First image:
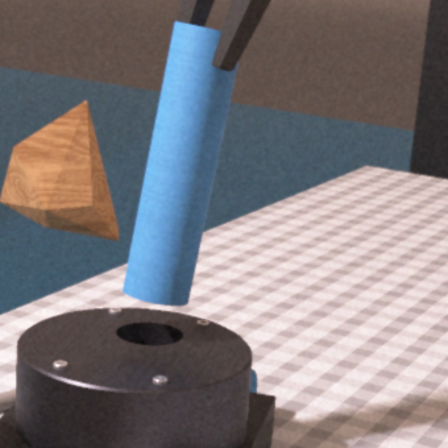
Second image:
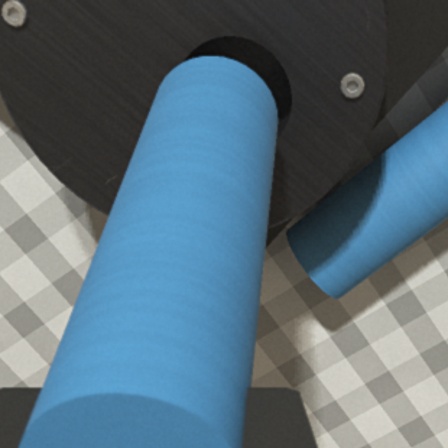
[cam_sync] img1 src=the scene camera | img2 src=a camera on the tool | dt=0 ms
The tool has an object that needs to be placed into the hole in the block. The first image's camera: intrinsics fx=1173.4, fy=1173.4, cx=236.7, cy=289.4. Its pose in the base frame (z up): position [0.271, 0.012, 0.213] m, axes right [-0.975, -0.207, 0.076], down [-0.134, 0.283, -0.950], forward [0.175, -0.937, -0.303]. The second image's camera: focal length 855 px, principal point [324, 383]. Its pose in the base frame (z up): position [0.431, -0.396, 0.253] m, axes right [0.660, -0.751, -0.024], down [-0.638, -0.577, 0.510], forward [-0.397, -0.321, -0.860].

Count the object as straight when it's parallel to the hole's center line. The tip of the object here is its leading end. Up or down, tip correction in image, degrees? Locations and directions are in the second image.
Down 9°
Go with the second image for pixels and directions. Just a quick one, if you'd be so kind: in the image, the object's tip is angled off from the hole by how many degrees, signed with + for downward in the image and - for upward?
-9°
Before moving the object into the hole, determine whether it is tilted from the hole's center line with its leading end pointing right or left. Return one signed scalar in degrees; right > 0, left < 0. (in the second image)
-1
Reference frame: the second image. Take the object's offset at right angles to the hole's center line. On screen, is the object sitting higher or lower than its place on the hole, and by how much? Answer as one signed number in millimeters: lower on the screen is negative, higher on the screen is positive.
-1 mm
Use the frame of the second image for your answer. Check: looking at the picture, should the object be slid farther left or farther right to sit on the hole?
Farther right
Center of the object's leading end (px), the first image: [155, 296]
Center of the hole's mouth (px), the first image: [149, 333]
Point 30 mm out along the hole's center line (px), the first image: [154, 260]
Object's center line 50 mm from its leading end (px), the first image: [181, 169]
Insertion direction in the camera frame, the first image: [-0.08, 0.95, 0.30]
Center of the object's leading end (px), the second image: [216, 118]
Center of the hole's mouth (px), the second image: [233, 98]
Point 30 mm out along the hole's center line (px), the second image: [215, 132]
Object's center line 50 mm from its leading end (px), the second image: [186, 242]
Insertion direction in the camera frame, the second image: [0.02, -0.51, 0.86]
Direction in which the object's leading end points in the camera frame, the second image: [0.00, -0.64, 0.76]
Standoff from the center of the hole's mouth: 16 mm
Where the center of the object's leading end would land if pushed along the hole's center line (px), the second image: [225, 101]
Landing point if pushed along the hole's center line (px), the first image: [153, 335]
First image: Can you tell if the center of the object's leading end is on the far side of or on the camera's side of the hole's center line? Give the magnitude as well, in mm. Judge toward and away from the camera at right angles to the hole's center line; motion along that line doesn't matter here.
Camera's side, 1 mm
